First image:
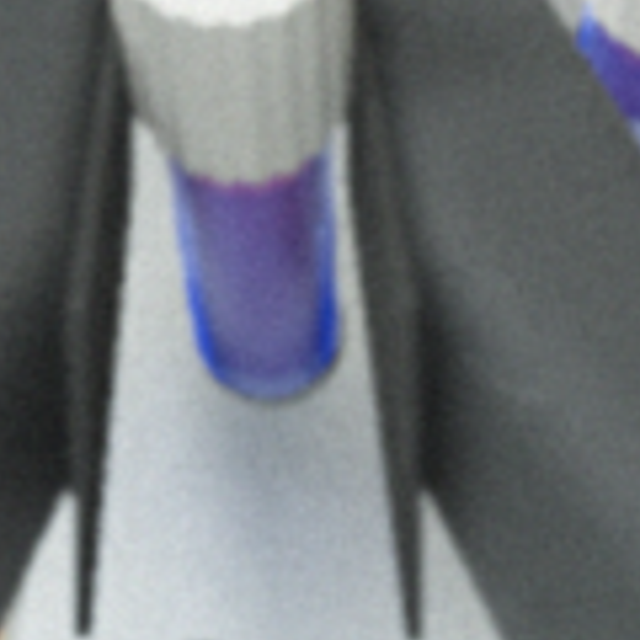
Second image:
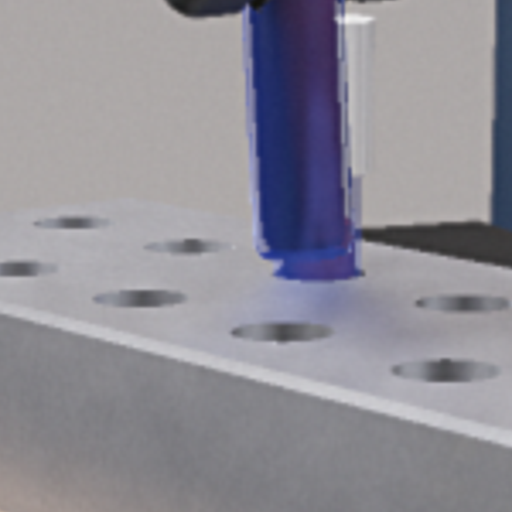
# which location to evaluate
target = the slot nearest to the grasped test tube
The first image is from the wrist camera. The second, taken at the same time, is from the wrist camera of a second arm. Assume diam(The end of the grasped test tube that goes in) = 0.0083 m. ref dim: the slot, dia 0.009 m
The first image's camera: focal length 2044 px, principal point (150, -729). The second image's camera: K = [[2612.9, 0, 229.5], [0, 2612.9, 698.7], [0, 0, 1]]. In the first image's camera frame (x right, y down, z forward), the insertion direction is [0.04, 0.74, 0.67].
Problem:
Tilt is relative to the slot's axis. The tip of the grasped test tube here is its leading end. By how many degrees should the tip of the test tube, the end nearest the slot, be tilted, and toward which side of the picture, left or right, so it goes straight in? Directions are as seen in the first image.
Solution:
2° to the left
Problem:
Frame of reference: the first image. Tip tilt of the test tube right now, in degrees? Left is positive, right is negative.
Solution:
-2°
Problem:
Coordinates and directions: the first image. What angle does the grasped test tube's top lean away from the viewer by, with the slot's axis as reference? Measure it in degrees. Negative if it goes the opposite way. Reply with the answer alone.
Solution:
+1
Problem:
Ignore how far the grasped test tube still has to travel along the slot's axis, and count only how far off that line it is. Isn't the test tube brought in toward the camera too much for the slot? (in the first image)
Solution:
Yes
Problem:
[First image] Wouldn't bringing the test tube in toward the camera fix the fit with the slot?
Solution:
No
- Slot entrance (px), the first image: (270, 324)
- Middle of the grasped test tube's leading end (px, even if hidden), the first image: (266, 324)
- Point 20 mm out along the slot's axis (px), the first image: (270, 174)
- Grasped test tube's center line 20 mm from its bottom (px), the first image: (249, 154)
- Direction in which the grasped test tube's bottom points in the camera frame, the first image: [0.08, 0.75, 0.65]
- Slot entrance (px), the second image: (283, 331)
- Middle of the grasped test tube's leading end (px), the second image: (304, 253)
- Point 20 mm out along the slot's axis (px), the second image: (282, 92)
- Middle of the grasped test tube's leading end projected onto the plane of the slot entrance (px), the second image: (304, 336)
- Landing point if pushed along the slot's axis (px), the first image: (266, 371)
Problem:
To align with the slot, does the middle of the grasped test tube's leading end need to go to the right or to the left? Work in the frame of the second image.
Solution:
Left
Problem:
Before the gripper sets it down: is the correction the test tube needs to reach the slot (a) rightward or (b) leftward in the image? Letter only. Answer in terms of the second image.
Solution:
b
